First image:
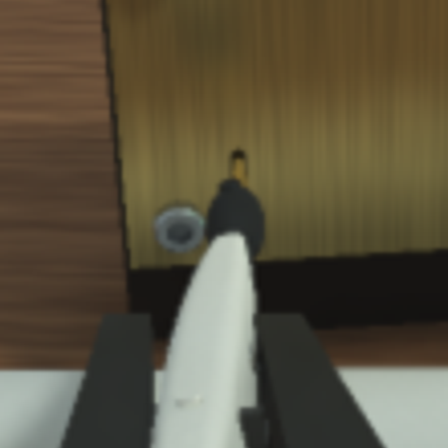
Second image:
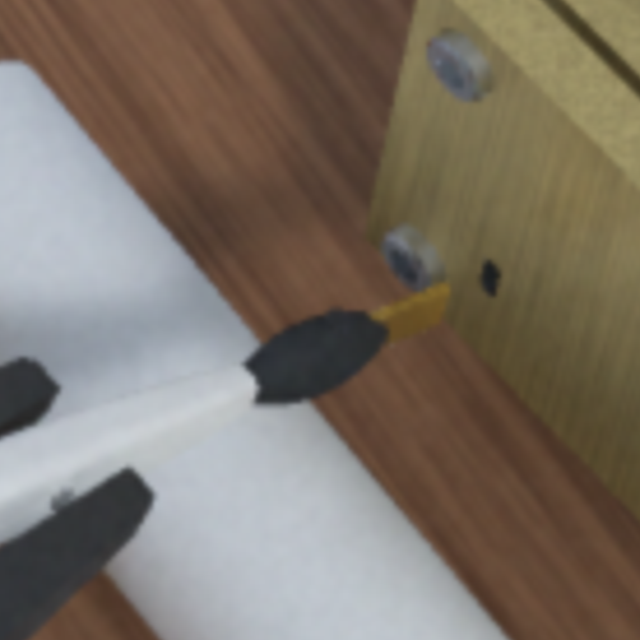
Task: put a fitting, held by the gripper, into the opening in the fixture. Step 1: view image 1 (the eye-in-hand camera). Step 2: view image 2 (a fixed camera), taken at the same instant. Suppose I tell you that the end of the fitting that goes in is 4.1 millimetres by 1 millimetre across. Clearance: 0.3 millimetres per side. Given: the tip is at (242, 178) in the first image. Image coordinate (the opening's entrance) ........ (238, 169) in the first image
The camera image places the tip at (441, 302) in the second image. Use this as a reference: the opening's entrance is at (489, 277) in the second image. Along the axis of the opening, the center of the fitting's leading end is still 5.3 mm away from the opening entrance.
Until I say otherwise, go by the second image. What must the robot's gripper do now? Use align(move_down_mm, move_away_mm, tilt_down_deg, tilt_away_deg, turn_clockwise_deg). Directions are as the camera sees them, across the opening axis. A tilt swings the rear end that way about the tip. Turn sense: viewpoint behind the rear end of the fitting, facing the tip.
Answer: align(0.7, 2.5, 12, 14, 10)
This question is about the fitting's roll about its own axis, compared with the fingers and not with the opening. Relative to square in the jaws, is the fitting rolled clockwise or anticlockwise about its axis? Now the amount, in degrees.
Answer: Unclear from this view: somewhere between 8° clockwise and 21° anticlockwise. I'd look again from closer, or from another side.
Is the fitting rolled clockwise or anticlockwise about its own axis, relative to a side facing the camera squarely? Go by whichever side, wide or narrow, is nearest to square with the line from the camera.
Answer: anticlockwise
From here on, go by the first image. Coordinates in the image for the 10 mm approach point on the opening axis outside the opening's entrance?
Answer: (247, 231)
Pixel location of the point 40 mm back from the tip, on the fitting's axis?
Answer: (212, 377)
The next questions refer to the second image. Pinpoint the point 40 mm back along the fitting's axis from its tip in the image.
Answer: (15, 485)
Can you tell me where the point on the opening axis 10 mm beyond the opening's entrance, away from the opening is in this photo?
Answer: (389, 354)
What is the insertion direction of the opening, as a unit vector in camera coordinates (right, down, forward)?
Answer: [0.77, -0.55, 0.31]
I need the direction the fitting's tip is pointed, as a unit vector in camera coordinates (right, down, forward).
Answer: [0.81, -0.30, 0.51]
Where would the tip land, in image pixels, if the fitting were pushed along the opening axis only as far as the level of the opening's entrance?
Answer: (494, 261)
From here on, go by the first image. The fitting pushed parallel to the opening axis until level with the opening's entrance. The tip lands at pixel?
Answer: (238, 147)
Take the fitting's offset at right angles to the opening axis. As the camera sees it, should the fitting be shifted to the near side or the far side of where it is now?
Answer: the far side
